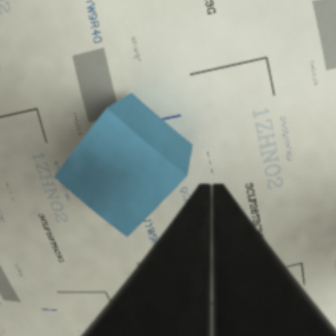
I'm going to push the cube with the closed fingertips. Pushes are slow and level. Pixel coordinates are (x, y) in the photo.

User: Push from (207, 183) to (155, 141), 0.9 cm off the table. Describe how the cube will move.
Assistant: It slides, and turns counterclockwise by about 35° (seen from above).
